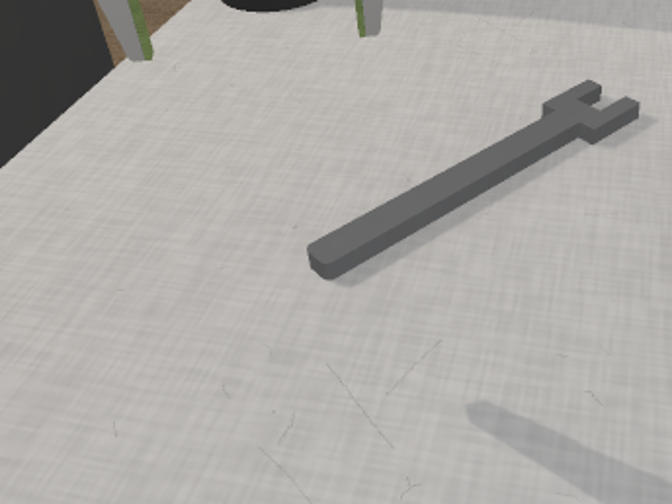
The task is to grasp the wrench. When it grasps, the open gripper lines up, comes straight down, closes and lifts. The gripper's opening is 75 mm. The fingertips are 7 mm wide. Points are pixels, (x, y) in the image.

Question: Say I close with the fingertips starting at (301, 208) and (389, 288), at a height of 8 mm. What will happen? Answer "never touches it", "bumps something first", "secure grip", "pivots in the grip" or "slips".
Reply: pivots in the grip
